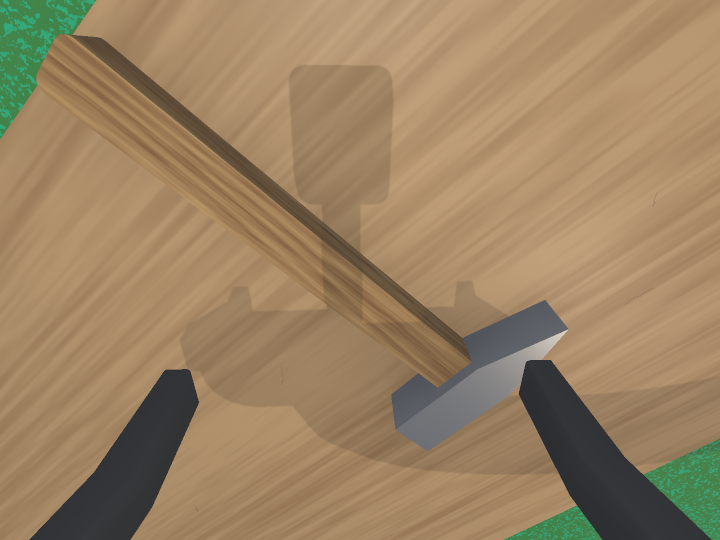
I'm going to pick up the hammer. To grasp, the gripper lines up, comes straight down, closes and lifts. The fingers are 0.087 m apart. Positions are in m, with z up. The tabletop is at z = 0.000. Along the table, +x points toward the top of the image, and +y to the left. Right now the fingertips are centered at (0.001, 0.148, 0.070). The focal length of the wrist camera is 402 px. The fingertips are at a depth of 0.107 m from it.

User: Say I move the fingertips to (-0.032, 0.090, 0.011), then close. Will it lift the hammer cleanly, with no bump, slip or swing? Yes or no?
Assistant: No
